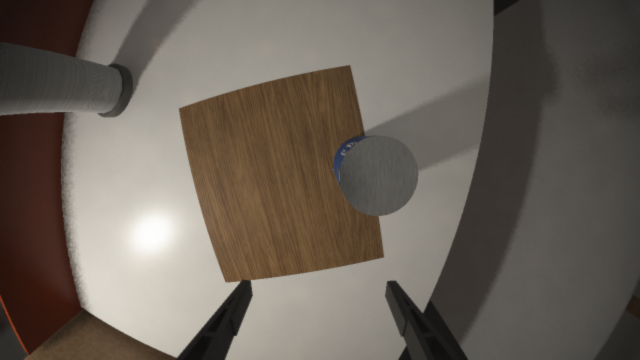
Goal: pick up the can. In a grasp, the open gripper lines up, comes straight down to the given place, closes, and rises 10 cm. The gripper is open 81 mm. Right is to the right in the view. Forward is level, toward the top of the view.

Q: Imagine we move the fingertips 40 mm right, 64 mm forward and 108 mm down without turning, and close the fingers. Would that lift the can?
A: No.
